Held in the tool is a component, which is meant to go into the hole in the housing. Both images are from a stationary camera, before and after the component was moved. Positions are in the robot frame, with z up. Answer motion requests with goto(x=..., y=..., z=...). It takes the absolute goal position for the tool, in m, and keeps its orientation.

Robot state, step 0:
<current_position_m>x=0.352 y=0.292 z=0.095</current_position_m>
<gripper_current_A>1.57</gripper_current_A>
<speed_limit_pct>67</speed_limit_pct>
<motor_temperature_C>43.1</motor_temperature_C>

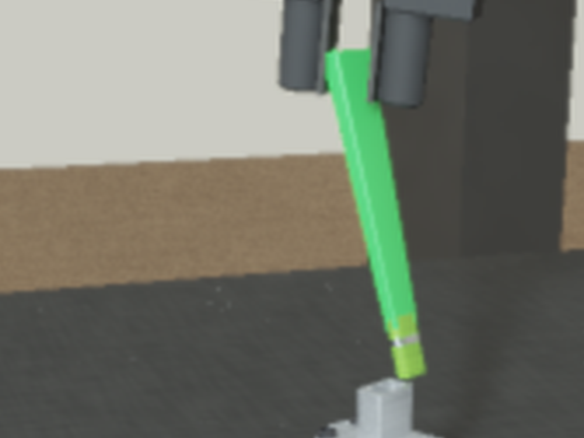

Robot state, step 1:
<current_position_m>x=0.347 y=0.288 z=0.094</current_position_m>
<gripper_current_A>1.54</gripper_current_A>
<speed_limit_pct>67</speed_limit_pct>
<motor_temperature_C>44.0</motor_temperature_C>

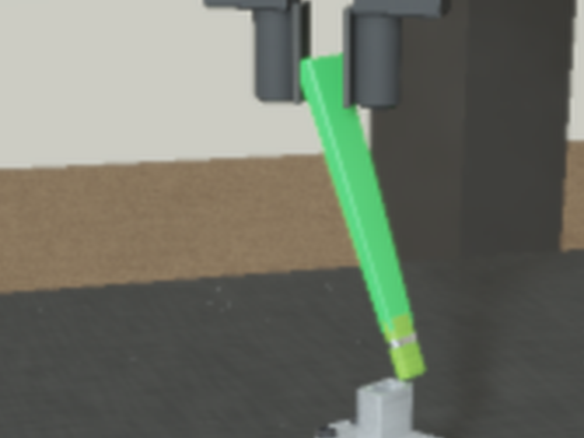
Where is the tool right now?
x=0.347 y=0.288 z=0.094

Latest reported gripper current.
1.54 A

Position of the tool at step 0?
x=0.352 y=0.292 z=0.095
